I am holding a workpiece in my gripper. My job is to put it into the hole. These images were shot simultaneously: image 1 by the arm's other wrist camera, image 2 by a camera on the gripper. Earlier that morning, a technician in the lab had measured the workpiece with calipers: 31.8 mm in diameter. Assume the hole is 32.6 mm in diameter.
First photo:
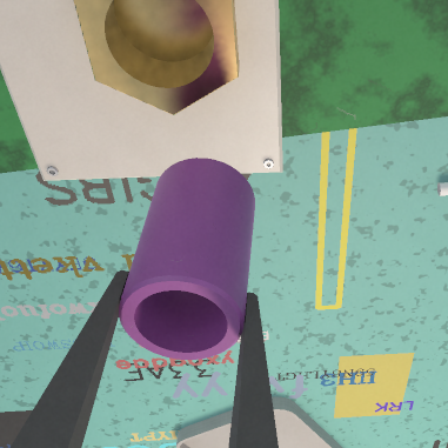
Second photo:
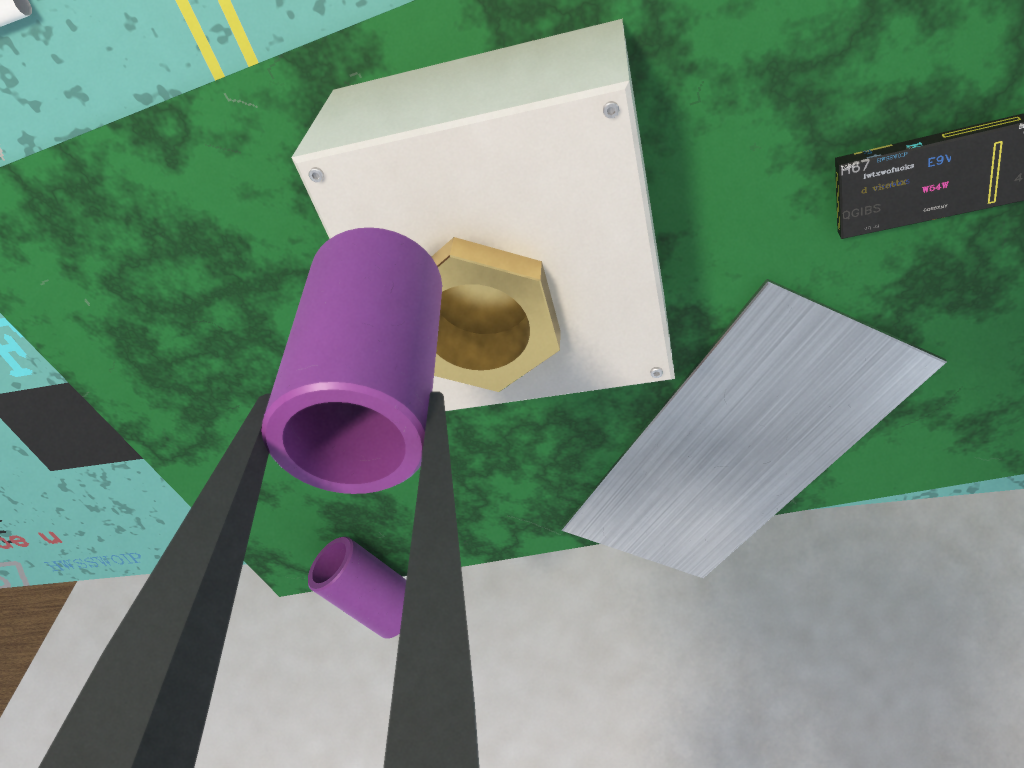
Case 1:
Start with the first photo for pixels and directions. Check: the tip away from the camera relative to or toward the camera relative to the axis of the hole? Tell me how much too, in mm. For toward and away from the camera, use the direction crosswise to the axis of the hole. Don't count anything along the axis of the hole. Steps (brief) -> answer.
The first photo: tip at [205, 200], hole at [160, 38]
The second photo: tip at [376, 284], hole at [476, 329]
Let g be the gap along the axis, d the offset away from the first photo's camera, and s the offset to the right in the first photo
s ≈ 20.1 mm
In the first photo it looks 42.5 mm out along the axis: 0.42 g + 0.9 d - 0.11 s = 42.5
In the second photo it looks -6.7 mm out along the axis: 0.62 g - 0.77 d + 0.13 s = -6.7
Solving: g = 29.6 mm, d = 35.9 mm
Final answer: 35.9 mm away
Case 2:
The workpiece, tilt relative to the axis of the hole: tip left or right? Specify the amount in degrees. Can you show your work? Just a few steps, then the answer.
Tip at [205, 200]
50 mm back along its center line: [182, 315]
If it were straight, that would be at [197, 320]
The difference has a component of 15.0 px left
At about 3.91 px/mm, that's 15.0 / 3.91 = 3.8 mm
Its back end leans asin(3.8 / 50) = 4° that way, so its tip points right
Final answer: 4° right
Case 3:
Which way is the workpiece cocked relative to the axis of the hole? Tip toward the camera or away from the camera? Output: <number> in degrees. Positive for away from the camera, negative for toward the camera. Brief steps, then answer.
Tip at [205, 200]
50 mm back along its center line: [182, 315]
If it were straight, that would be at [197, 320]
The difference has a component of 3.0 px toward the camera
At about 2.5 px/mm, that's 3.0 / 2.5 = 1.2 mm
Its back end leans asin(1.2 / 50) = 1° that way, so its tip points away from the camera
Final answer: 1
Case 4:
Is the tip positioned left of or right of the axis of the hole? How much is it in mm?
20.1 mm right
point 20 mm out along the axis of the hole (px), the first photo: [153, 69]
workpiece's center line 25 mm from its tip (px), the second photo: [363, 351]
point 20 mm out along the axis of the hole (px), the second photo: [468, 372]
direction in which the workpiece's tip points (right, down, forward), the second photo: [-0.01, -0.69, 0.72]
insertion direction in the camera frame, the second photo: [0.07, -0.67, 0.74]
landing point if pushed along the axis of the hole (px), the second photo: [398, 221]
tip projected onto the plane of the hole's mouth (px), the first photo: [209, 148]
